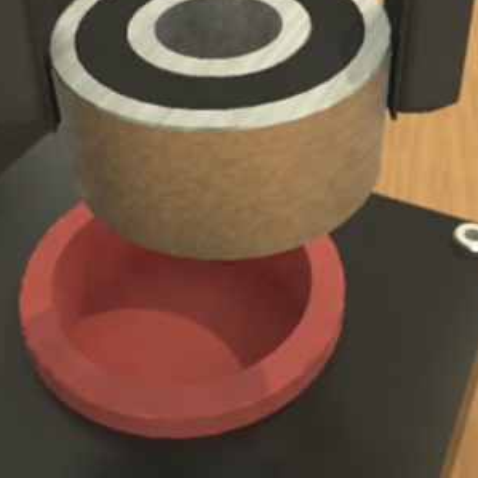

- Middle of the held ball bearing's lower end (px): [225, 144]
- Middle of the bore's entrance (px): [181, 272]
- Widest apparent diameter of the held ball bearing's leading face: 310 px
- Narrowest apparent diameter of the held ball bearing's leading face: 197 px
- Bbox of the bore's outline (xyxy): [50, 187, 312, 384]
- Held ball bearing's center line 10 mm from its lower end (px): [221, 83]
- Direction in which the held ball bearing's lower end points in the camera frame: [0.06, 0.83, 0.56]
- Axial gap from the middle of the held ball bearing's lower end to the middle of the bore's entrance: 28.6 mm
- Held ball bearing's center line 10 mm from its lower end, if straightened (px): [222, 81]
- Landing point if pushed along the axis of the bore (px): [230, 293]

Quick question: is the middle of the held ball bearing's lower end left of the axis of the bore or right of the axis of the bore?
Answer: Right

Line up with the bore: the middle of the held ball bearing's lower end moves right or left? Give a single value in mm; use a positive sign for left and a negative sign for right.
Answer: 7.5

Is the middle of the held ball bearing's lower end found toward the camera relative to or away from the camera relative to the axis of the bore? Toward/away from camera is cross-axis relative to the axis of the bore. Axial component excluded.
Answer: Toward

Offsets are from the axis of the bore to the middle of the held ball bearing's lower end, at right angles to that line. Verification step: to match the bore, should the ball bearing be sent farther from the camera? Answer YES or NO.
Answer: YES
